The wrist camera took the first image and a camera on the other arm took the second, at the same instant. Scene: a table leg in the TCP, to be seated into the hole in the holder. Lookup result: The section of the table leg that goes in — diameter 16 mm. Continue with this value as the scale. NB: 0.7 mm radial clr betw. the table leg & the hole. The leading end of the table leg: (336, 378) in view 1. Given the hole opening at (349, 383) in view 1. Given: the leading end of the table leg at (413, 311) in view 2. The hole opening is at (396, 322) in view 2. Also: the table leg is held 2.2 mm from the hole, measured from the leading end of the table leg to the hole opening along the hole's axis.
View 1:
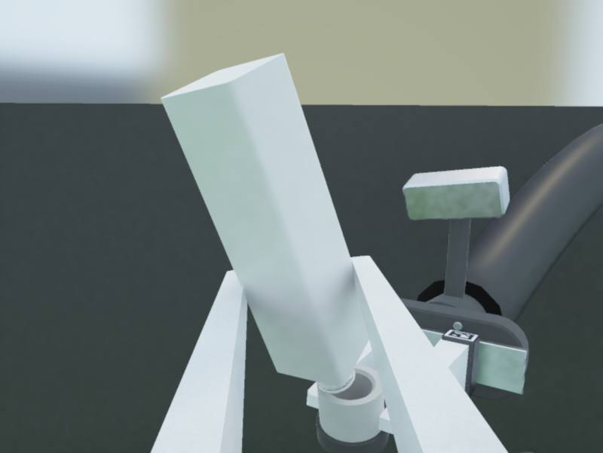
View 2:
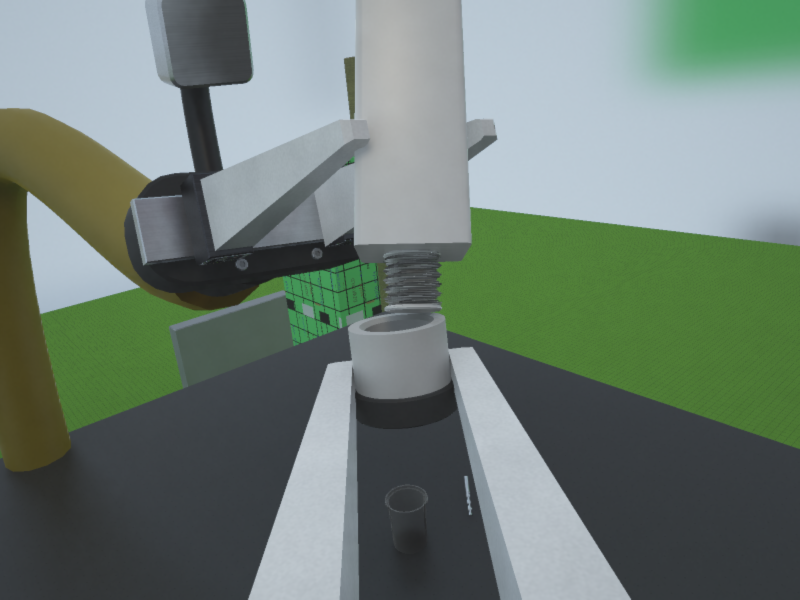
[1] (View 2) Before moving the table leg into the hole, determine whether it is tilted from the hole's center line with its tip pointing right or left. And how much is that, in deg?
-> 5.6° left
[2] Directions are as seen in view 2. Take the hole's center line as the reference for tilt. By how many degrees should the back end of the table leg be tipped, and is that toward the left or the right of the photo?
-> 5.6°, toward the left.
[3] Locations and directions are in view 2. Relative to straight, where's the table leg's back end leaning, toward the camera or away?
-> It's leaning away from the camera.
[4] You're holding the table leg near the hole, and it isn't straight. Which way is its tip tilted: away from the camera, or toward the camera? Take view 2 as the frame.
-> toward
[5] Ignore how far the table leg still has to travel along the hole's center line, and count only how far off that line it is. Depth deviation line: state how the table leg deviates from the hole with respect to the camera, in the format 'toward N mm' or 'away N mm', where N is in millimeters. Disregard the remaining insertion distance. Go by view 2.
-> away 2.2 mm
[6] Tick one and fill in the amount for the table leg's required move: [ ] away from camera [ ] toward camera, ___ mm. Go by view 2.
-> Toward camera, 2.2 mm
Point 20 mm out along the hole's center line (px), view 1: (347, 338)
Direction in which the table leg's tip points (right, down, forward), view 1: [0.30, 0.84, 0.44]
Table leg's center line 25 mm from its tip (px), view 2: (411, 219)
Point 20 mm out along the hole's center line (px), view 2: (387, 247)
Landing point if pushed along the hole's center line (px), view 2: (413, 318)
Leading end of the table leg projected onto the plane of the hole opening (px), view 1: (336, 382)
